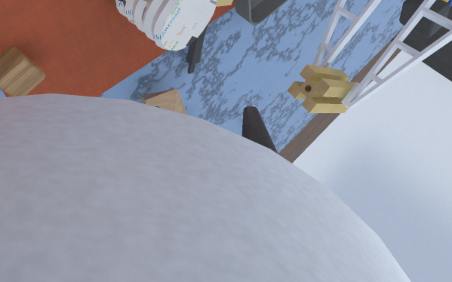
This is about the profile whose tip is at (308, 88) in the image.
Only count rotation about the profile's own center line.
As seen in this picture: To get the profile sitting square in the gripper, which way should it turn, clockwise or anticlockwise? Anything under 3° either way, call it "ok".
Anticlockwise
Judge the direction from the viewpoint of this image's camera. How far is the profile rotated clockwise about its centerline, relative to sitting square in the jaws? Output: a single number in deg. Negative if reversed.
8
